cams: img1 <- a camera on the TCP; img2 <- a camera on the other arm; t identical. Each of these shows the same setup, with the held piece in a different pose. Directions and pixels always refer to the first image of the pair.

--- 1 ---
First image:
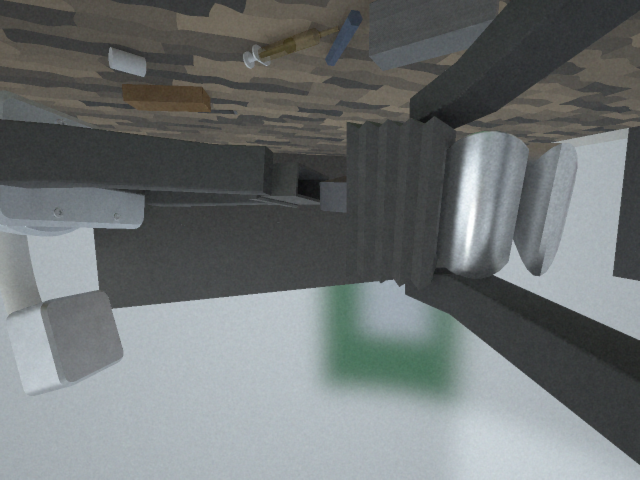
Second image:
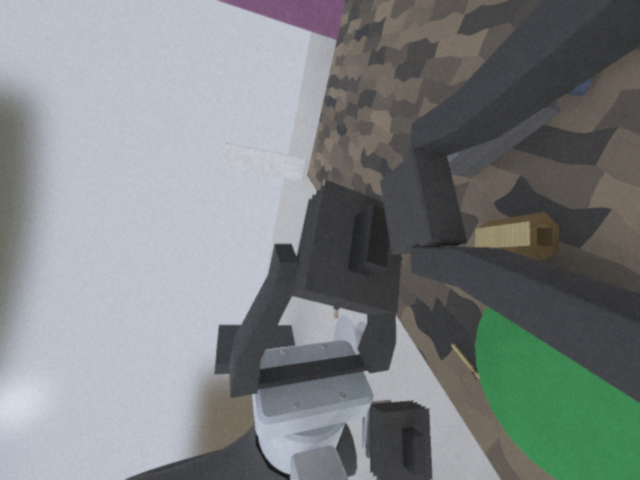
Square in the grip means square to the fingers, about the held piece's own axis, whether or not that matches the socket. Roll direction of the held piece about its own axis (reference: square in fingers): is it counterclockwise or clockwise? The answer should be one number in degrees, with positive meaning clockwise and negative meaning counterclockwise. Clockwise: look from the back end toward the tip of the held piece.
-17
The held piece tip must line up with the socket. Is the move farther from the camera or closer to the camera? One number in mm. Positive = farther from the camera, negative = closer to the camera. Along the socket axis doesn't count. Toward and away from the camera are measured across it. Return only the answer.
5
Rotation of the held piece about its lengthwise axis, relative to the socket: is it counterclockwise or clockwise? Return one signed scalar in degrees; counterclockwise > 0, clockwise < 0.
17
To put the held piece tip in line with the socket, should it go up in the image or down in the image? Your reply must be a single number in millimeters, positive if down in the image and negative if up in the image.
-2
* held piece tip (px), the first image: (334, 190)
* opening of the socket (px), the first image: (314, 185)
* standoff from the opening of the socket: 12 mm

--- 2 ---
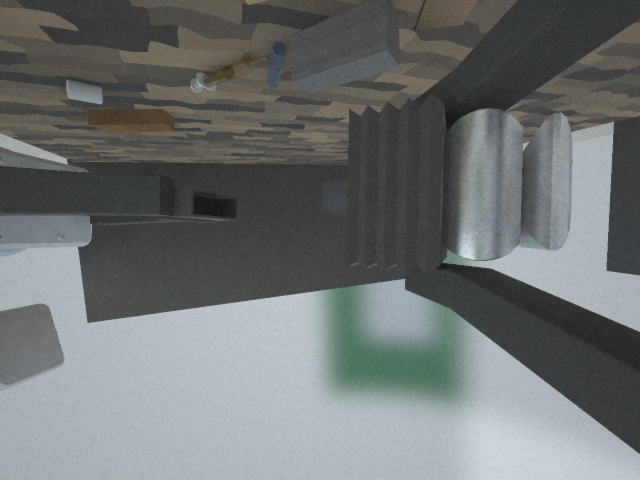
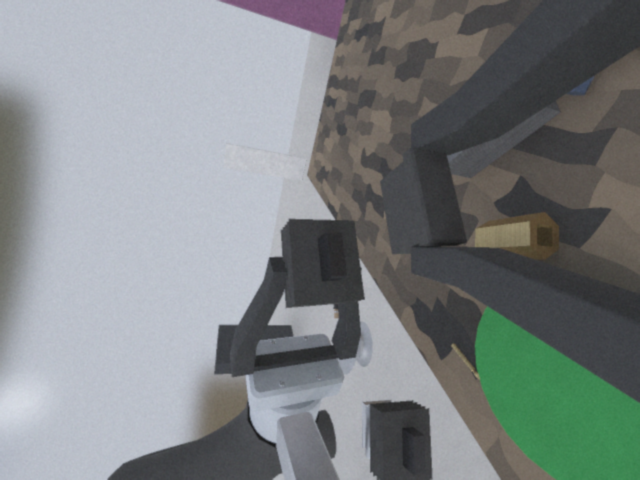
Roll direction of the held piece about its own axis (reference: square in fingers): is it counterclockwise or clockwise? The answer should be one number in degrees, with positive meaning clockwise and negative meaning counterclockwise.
0
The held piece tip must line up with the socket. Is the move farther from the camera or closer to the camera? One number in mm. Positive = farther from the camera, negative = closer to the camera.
0
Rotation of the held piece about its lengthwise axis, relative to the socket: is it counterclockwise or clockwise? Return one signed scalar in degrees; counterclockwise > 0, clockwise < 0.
0
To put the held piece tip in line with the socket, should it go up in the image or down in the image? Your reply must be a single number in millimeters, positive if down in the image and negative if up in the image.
0
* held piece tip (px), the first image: (334, 201)
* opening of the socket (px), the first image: (216, 205)
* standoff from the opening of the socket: 67 mm

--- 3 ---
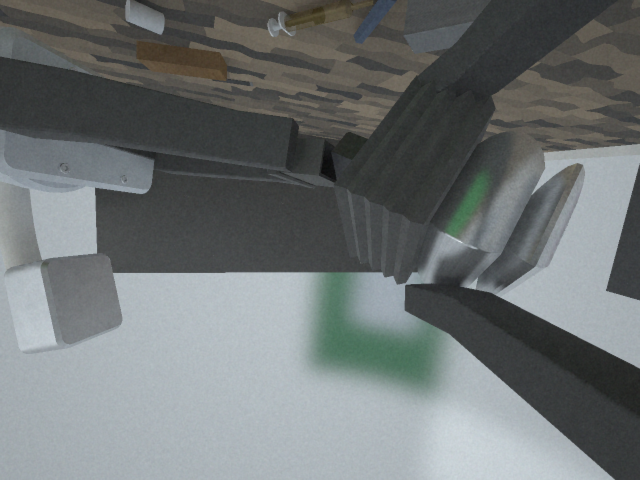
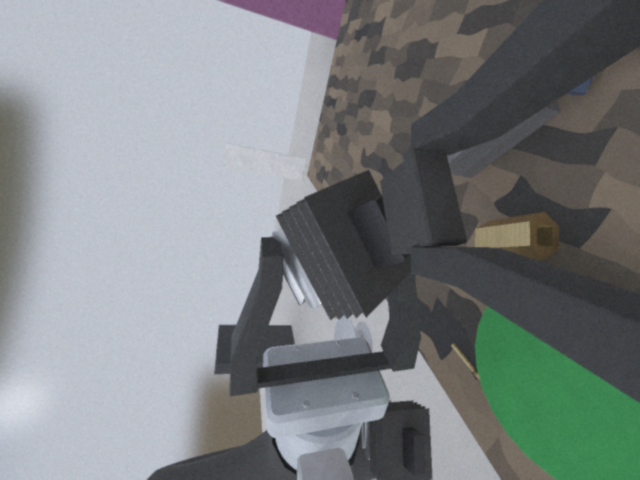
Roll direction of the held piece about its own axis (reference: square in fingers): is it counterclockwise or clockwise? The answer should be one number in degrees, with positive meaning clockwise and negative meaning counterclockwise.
28
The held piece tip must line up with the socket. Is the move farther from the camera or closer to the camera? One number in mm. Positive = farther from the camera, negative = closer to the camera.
3
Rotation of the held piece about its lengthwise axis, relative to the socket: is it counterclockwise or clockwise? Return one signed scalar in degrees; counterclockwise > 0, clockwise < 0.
-28
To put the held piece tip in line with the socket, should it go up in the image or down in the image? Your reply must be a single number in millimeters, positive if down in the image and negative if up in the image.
1
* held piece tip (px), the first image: (342, 166)
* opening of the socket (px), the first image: (337, 166)
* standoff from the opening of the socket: 4 mm
